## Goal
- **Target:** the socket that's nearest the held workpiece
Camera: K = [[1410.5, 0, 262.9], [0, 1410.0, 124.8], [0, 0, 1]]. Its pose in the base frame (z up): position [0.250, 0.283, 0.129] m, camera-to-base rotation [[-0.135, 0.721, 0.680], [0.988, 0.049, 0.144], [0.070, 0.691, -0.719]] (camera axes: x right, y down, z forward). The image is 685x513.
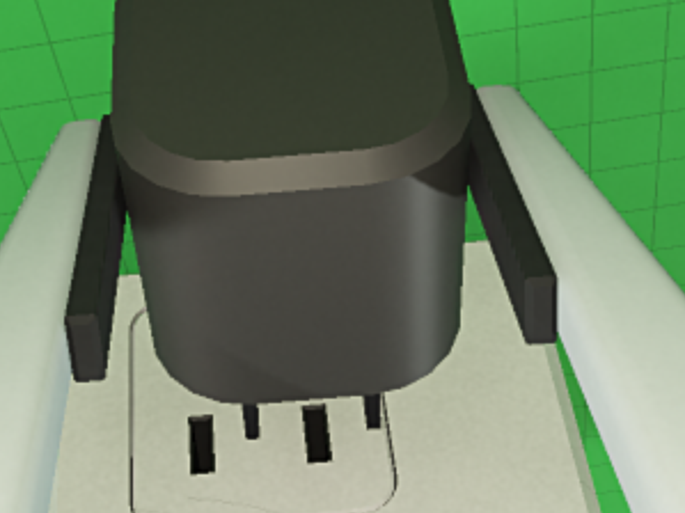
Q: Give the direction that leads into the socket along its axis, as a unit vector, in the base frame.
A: [0.98, 0.20, 0.00]
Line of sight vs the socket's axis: 35.0°
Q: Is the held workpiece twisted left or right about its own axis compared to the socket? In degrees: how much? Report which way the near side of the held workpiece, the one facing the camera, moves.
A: 0.9° left
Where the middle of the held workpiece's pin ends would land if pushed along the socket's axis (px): [309, 401]
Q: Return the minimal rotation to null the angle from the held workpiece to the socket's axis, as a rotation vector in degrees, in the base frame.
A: [0, 0, 0]
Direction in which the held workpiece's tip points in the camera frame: [0.06, 0.72, 0.69]
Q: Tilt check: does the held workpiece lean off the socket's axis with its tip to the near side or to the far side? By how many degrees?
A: 0.0°
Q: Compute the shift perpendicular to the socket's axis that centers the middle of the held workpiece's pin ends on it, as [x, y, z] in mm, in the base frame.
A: [1.2, -5.8, -1.0]
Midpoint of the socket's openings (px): [256, 399]
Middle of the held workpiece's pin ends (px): [307, 371]
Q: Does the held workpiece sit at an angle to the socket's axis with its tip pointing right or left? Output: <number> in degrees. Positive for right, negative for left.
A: 0.0
